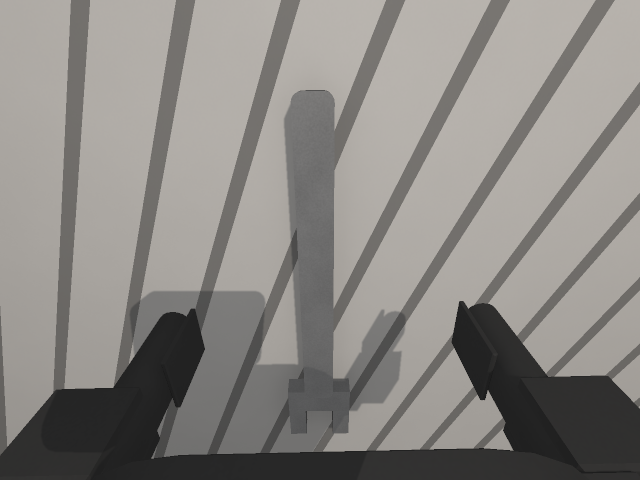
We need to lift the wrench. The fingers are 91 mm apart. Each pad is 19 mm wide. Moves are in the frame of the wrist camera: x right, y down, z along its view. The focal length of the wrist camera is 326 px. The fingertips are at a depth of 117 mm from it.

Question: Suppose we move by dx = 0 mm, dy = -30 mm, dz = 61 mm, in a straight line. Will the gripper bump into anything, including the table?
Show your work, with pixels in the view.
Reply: Path of the gripper's tip: [327, 325] to [324, 241]
Height above the table: 45 mm to -23 mm
After 46 mm, a finger hits the table at [424, 242].
Answer: Yes.

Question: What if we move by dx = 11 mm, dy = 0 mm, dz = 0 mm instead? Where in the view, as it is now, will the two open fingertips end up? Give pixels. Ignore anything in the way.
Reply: [231, 329] and [485, 322]

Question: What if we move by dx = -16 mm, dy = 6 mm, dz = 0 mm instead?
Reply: [157, 346] and [410, 339]

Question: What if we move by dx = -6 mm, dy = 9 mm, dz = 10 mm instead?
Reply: [195, 344] and [429, 337]

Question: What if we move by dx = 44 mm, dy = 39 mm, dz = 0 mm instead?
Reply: [323, 437] and [578, 431]
